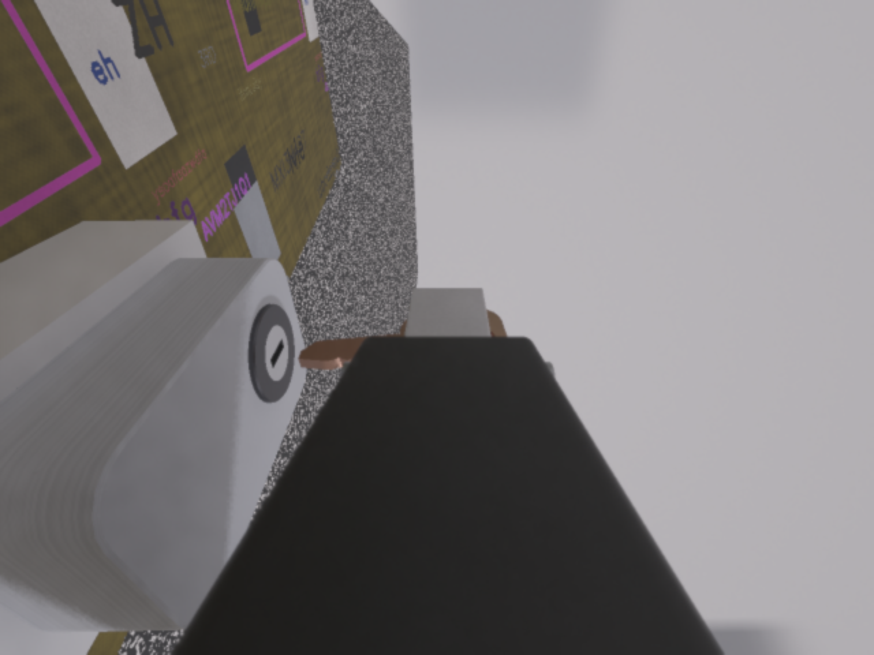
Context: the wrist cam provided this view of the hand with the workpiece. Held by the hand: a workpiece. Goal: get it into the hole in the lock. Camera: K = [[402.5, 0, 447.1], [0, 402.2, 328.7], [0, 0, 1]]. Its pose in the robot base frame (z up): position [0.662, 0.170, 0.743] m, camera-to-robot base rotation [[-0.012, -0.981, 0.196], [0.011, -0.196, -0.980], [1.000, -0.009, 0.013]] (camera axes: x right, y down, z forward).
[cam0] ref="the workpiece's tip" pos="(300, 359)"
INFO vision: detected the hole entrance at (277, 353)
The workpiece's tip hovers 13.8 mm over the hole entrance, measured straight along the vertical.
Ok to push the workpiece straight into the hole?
No. Swing the workpiece's rear end 5° down in the image, pivoting on its tip. Move the workpiece 1.5 mm up in the image and 21.5 mm farther from the camera. Then push it straight in.

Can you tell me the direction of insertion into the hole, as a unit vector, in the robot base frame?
[0.00, 0.00, -1.00]

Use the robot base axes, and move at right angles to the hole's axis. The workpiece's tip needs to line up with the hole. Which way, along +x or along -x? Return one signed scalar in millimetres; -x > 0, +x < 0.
-4.4

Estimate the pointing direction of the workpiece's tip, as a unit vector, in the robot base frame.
[-0.08, 0.01, -1.00]

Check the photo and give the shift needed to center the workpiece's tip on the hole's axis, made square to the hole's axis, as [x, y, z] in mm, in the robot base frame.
[4.4, -21.1, 0.0]
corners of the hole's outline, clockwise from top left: (281, 338), (284, 346), (272, 369), (269, 360)
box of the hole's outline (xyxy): [269, 338, 284, 369]
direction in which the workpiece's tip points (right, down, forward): [-1.00, 0.09, -0.03]
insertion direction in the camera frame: [-1.00, 0.01, -0.01]
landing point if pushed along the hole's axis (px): (236, 359)
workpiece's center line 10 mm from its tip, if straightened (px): (347, 358)
